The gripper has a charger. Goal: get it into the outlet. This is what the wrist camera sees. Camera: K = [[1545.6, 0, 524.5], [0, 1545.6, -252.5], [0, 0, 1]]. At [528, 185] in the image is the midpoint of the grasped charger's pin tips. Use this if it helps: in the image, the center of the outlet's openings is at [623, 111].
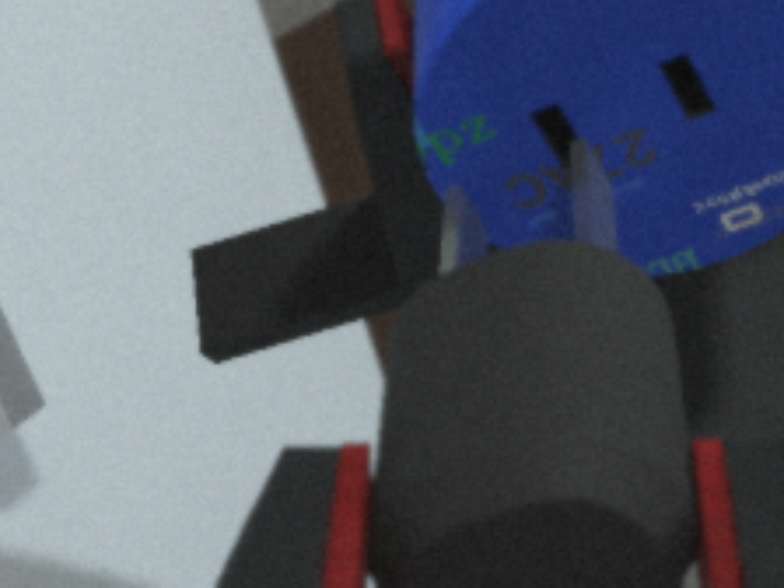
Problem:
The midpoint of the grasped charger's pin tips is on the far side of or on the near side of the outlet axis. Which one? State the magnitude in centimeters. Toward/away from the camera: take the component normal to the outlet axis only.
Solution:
0.71 cm to the far side
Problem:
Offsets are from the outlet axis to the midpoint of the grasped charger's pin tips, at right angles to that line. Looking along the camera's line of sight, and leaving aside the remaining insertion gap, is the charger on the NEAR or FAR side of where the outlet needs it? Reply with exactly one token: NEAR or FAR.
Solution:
FAR
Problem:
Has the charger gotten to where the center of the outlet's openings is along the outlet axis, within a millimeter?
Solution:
yes
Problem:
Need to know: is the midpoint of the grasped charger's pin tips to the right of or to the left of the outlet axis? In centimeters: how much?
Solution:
0.95 cm left
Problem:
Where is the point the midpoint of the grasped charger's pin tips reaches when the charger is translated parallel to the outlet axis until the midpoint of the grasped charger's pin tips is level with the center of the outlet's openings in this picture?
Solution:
[528, 181]
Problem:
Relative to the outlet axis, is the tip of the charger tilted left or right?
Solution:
right
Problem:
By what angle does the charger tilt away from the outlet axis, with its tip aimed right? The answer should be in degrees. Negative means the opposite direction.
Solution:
+2
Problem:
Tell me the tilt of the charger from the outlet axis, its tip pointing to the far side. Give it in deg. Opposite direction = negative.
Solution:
+8
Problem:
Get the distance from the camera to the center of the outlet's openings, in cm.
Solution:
14.5 cm
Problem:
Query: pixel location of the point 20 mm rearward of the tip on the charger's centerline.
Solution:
[530, 341]
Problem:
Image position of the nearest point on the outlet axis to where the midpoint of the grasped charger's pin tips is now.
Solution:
[624, 116]
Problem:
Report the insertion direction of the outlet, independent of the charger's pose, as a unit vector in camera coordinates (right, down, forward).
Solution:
[-0.06, -0.49, 0.87]
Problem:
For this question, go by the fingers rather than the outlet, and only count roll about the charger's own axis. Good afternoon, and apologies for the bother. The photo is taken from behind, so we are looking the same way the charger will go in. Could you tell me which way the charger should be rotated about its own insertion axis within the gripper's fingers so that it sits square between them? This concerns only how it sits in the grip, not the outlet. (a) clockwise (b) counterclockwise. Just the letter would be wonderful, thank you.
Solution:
a
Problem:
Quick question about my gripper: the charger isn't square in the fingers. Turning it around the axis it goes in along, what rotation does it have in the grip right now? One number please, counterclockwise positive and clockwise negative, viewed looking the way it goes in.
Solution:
24°
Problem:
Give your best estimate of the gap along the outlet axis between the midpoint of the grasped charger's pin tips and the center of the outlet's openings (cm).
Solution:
0.06
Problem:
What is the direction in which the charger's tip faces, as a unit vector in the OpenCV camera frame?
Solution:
[0.00, -0.37, 0.93]
